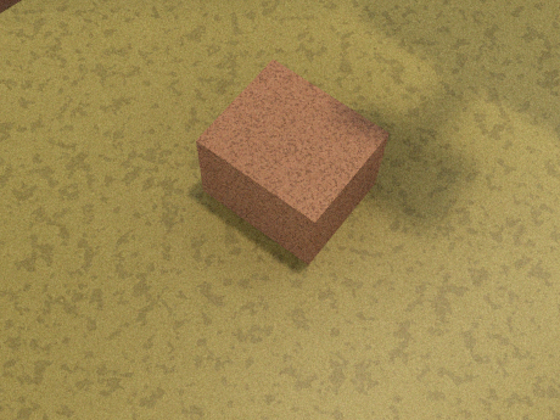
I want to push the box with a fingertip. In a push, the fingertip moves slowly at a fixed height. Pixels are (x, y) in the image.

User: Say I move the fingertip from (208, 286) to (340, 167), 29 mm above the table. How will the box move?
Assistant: It slides, and turns counterclockwise by about 50° (seen from above).
